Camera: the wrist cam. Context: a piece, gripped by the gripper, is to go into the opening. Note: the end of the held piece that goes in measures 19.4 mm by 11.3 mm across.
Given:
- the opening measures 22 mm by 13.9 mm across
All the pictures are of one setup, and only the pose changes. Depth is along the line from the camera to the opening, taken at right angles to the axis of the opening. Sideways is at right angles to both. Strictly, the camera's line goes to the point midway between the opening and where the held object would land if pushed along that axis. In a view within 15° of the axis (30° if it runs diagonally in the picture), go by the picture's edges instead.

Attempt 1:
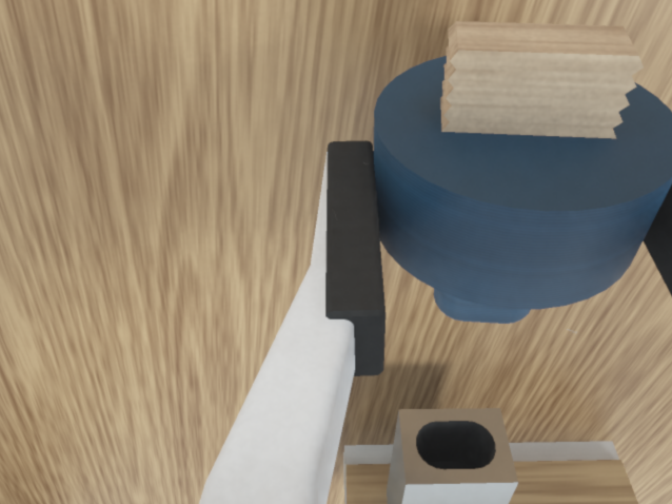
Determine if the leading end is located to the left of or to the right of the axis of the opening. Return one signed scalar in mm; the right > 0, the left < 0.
-3.1
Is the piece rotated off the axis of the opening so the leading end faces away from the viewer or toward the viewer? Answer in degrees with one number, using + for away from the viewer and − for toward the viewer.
5
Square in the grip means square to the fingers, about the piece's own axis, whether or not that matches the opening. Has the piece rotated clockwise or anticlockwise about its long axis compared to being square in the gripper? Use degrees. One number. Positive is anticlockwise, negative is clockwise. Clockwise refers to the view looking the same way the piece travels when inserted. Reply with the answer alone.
-6
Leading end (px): [481, 300]
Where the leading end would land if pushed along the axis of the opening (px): [441, 451]
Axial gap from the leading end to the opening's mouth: 61.8 mm

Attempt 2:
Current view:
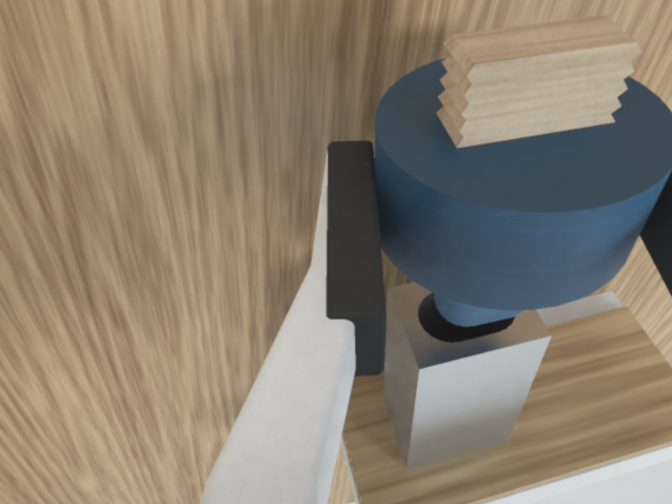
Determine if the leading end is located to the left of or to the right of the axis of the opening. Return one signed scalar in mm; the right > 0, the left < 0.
2.5
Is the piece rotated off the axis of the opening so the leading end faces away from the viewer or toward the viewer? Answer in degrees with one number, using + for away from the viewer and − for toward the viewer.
0
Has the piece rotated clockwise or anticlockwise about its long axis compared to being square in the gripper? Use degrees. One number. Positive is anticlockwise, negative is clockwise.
12
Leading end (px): [481, 299]
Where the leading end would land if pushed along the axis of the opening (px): [474, 330]
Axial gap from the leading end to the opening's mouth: 10.7 mm

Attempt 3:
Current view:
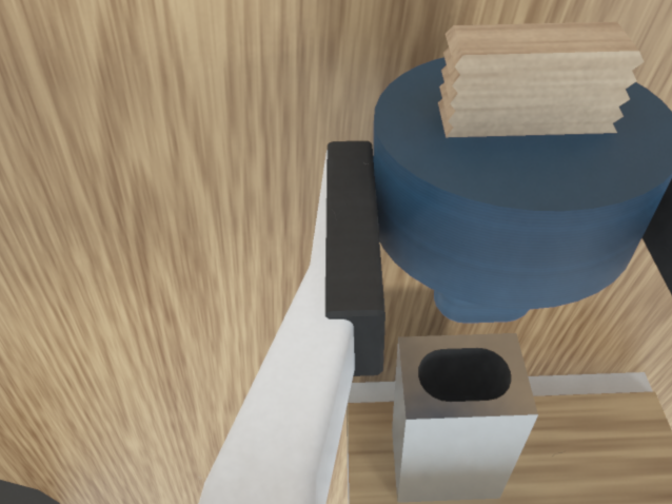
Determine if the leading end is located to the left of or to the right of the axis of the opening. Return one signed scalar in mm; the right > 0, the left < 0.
0.0
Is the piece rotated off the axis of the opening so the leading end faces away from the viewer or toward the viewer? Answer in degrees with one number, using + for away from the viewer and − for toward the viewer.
0
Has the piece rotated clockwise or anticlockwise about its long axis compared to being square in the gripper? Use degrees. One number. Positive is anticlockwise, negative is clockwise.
0
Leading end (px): [481, 300]
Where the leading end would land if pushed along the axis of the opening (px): [464, 373]
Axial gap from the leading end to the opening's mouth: 28.8 mm

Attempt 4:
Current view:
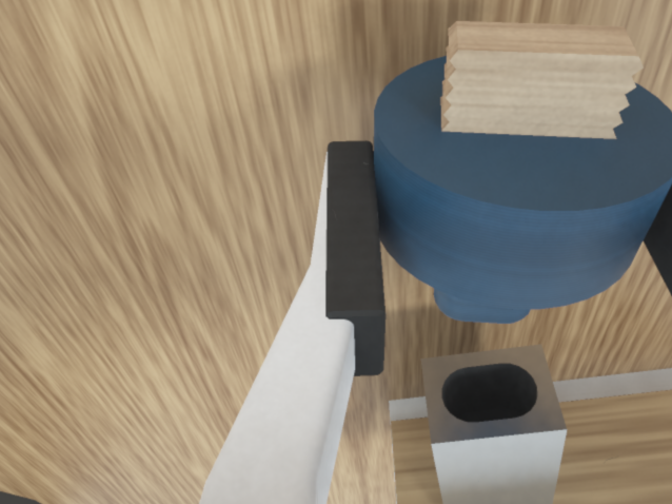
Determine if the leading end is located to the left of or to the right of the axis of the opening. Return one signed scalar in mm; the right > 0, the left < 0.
-0.9
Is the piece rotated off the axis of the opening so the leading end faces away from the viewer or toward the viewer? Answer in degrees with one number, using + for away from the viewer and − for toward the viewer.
-1
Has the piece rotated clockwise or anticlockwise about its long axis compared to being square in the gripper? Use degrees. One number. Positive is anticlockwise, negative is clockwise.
-7
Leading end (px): [481, 300]
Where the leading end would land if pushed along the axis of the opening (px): [484, 376]
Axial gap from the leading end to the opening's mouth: 30.6 mm

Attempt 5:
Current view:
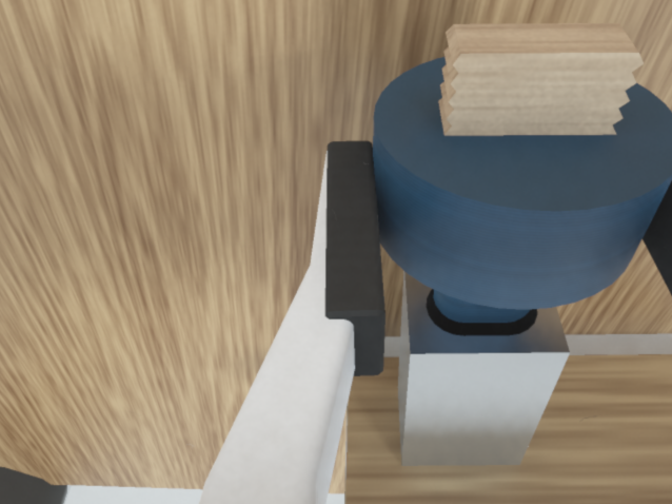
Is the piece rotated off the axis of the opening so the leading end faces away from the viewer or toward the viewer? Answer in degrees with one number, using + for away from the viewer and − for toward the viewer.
0
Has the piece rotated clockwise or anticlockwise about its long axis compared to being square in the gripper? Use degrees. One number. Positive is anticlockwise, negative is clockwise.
-2
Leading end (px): [481, 300]
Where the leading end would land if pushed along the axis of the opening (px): [481, 300]
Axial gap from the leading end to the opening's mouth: 0.3 mm

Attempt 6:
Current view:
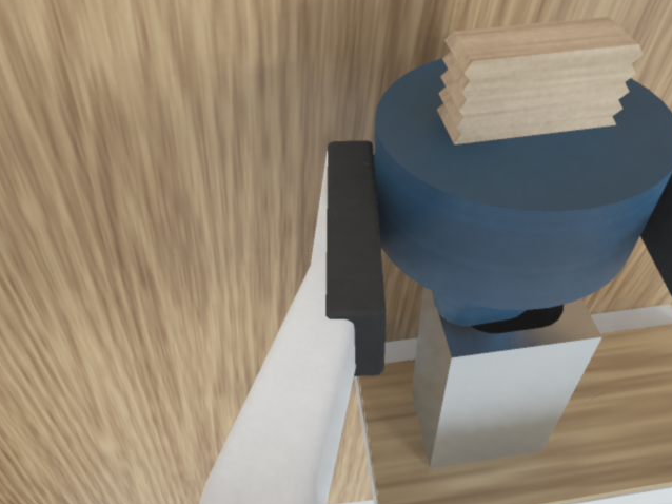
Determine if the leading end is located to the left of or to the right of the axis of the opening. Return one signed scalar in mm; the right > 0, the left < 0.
-5.4
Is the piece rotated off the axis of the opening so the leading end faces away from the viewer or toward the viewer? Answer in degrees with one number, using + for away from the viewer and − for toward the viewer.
0
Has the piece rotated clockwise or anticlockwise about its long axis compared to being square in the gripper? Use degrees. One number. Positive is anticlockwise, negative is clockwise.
9
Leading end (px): [480, 300]
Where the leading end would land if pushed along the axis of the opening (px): [480, 303]
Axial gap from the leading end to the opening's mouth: 1.0 mm

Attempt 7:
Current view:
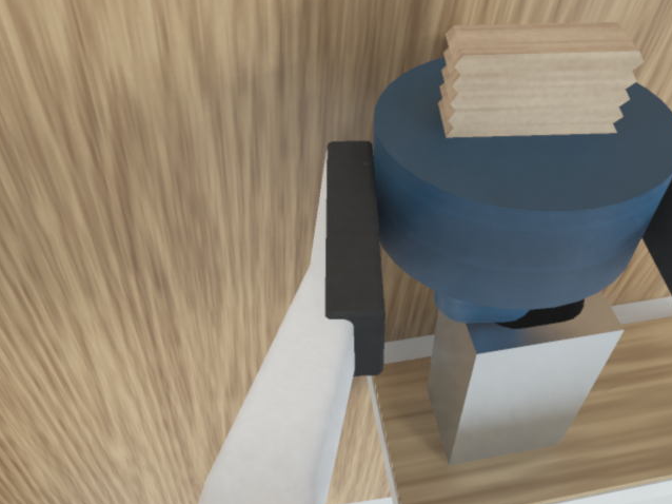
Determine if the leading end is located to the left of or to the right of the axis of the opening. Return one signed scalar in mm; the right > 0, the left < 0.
-8.9
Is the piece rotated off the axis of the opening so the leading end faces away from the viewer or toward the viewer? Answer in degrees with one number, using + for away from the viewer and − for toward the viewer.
0
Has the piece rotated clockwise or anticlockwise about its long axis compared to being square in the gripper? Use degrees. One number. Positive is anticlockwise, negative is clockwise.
0
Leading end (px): [481, 300]
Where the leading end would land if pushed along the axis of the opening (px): [481, 302]
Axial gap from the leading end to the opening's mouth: 0.7 mm

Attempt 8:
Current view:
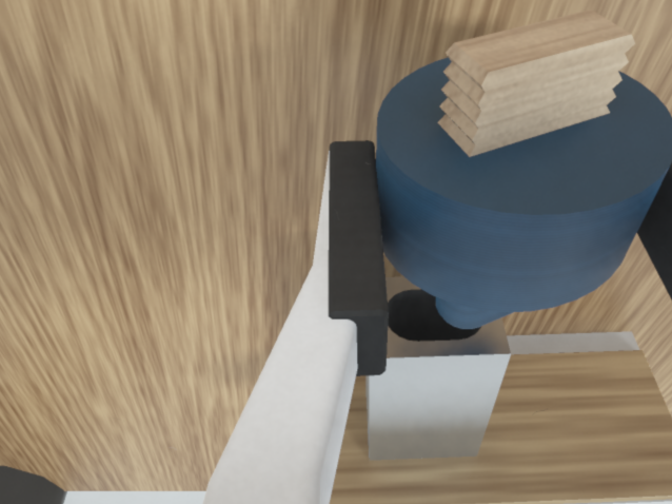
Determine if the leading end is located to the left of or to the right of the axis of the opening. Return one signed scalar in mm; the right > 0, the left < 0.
9.0
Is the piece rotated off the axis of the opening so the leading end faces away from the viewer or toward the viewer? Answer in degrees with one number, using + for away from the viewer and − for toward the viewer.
0
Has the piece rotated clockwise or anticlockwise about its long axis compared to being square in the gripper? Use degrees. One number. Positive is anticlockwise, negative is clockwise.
23
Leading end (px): [480, 299]
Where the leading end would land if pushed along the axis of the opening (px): [473, 333]
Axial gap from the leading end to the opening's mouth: 11.9 mm
